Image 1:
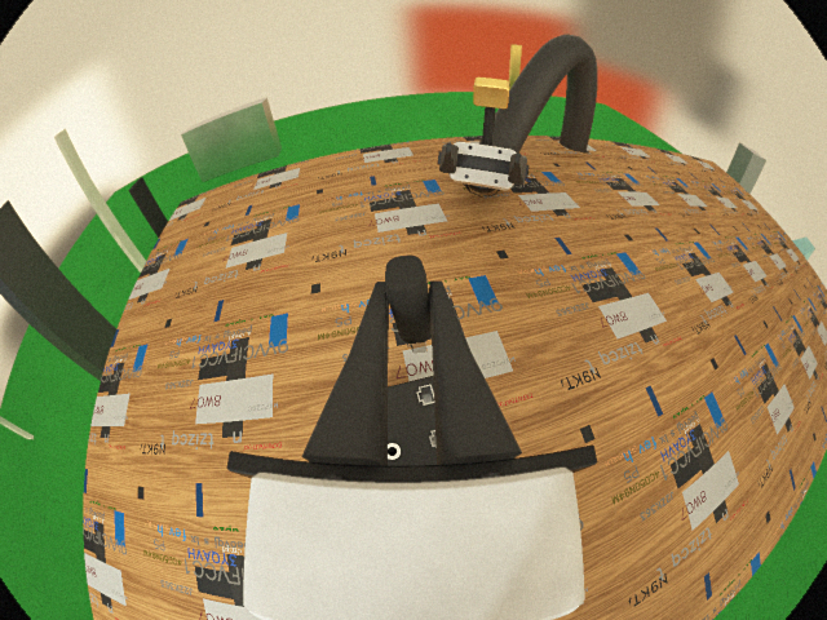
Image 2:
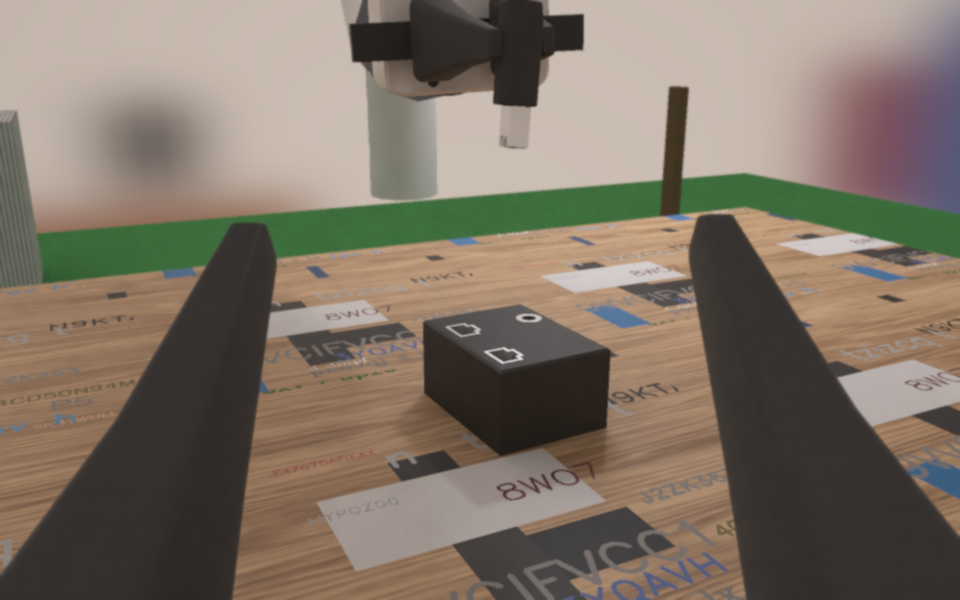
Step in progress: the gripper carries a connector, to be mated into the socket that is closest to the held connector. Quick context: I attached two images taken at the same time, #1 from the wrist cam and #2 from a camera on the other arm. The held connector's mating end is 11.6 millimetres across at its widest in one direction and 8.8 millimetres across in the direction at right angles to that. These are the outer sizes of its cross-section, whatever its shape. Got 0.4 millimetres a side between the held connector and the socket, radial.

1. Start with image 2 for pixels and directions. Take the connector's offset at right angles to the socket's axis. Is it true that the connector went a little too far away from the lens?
Yes
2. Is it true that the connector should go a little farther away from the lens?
No
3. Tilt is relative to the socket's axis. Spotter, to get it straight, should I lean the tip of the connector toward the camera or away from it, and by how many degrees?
Away from the camera, 3.7°
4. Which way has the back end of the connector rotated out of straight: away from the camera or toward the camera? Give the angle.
Away from the camera, 3.7°
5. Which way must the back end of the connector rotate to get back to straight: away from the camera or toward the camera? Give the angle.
Toward the camera, 3.7°
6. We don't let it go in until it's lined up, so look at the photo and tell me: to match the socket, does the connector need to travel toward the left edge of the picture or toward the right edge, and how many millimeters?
Toward the left edge, 2.1 mm
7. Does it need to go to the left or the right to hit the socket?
left
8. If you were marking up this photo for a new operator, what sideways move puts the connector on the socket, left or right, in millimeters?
Left, 2.1 mm
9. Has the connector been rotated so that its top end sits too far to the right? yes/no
yes
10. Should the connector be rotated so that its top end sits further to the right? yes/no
no
